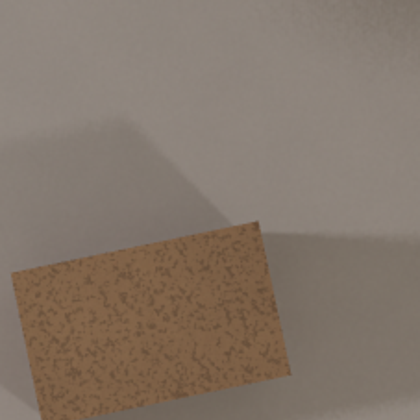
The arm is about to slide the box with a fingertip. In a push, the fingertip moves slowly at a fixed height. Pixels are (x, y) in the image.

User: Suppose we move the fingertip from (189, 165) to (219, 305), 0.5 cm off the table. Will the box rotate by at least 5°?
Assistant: Yes
